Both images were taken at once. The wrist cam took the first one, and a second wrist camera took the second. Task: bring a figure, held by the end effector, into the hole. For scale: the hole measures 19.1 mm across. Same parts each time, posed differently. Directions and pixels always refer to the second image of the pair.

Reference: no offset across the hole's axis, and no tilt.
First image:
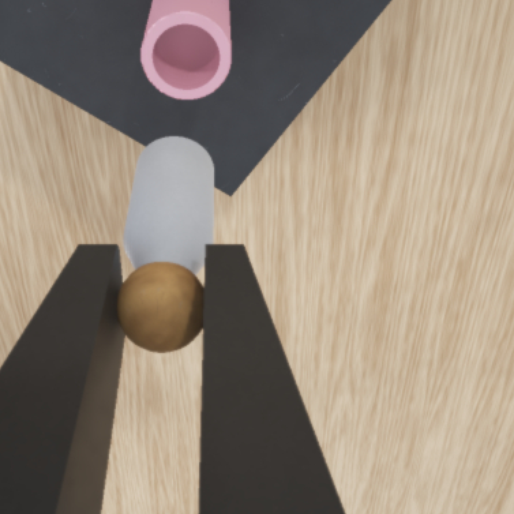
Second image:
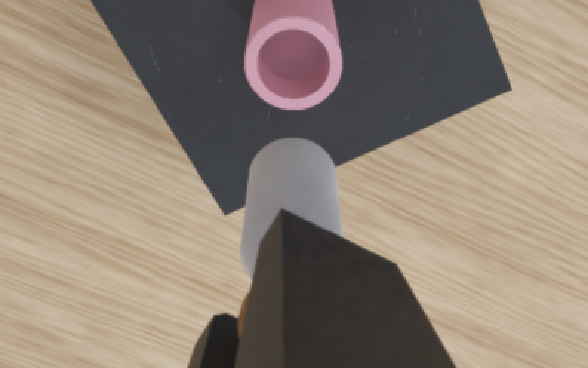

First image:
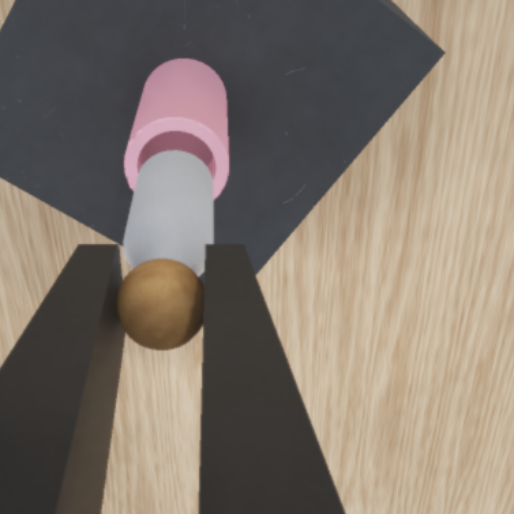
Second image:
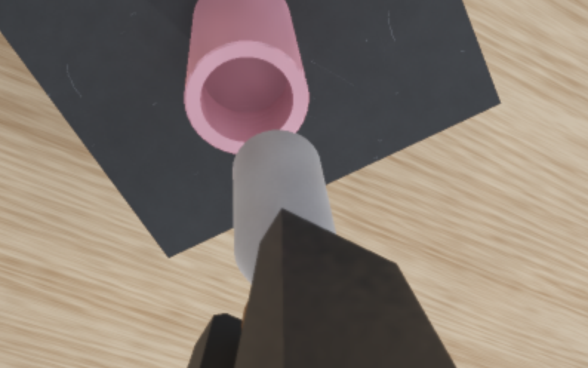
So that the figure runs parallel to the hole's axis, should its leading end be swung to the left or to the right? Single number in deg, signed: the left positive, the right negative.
0.1
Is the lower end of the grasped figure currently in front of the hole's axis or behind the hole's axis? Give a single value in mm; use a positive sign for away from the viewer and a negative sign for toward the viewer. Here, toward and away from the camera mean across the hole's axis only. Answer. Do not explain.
4.1
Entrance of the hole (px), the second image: (247, 100)
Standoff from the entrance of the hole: 21.9 mm

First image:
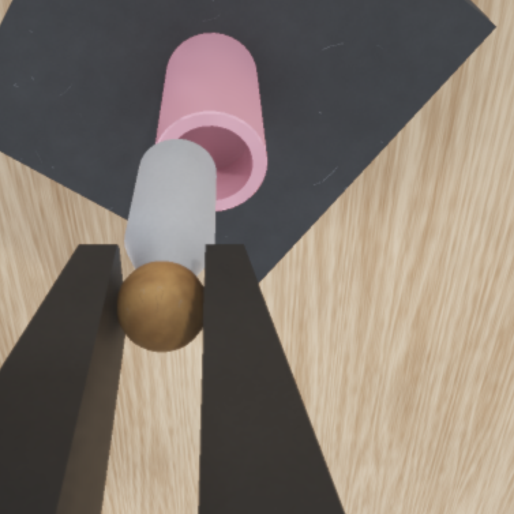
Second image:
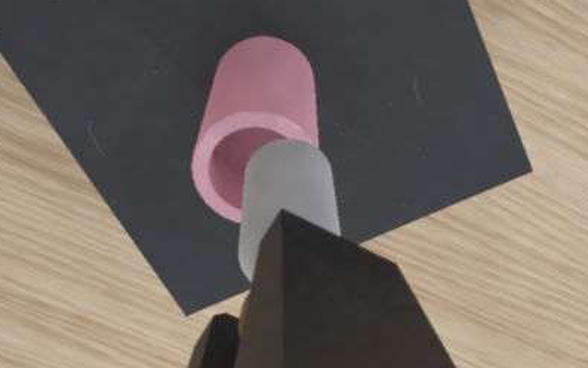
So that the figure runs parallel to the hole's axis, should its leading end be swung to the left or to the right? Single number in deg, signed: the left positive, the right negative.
-1.1
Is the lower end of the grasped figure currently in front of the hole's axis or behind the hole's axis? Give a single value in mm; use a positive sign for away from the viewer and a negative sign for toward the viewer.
-4.4
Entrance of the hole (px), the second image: (256, 171)
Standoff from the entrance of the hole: 10.2 mm

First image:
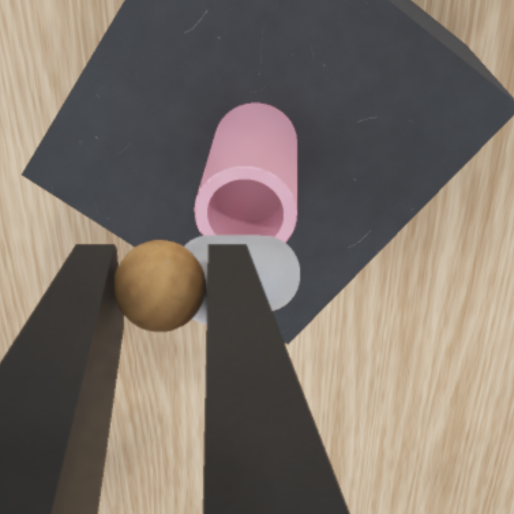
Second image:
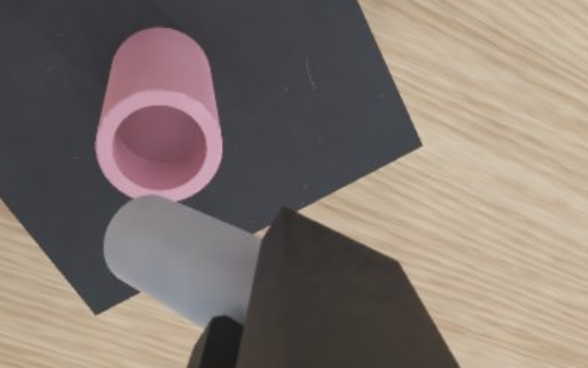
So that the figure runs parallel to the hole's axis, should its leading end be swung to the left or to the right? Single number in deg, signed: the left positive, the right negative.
-32.3
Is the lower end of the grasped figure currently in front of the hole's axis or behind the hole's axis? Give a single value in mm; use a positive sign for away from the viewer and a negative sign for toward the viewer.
5.5
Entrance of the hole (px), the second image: (160, 148)
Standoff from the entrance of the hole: 27.4 mm
